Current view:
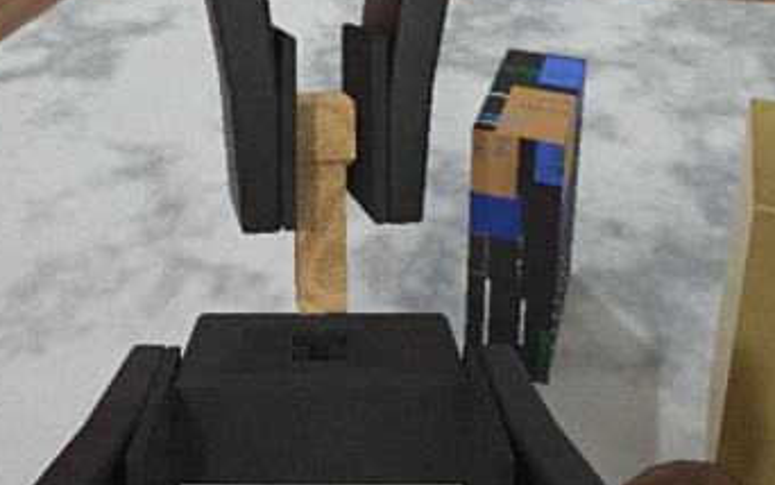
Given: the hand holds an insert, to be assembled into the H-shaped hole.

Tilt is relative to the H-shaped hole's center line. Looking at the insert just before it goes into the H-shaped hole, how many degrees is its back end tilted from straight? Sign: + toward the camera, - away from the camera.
-3°
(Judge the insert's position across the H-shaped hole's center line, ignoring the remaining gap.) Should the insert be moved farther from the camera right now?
No
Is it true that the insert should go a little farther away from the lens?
No
